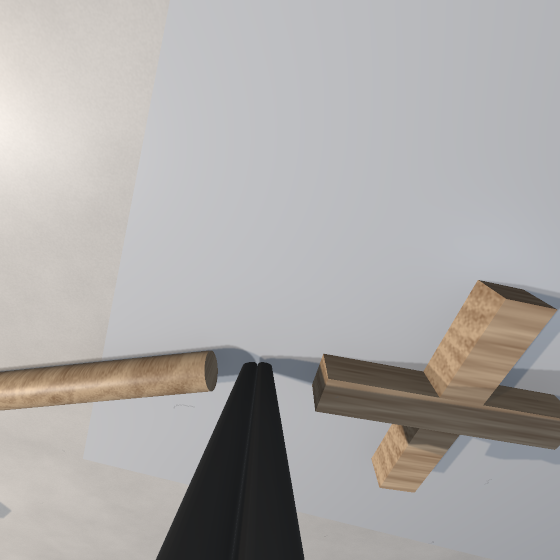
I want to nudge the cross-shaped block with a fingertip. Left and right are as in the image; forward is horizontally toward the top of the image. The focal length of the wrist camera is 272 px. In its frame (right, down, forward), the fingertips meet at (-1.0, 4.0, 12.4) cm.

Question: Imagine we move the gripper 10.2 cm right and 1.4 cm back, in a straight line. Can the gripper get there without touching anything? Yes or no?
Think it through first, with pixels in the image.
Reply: Path of the gripper's tip: (257, 367) to (473, 391)
Height above the table: 0.5 cm to 0.5 cm
After 2.1 cm, a finger hits the cross-shaped block at (321, 397).
Answer: No
